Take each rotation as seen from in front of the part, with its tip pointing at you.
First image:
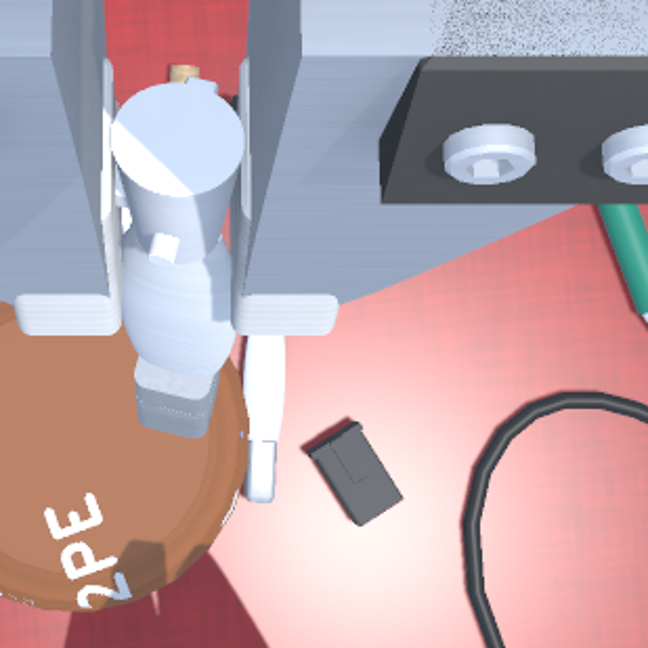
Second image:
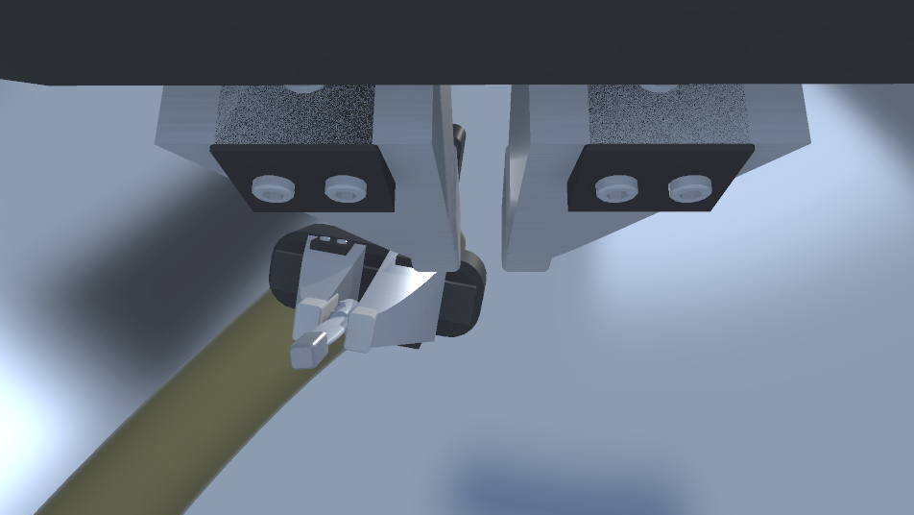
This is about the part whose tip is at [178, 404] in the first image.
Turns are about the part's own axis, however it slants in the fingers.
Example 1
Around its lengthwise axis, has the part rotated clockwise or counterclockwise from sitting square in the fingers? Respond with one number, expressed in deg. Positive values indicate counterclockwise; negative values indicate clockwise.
14
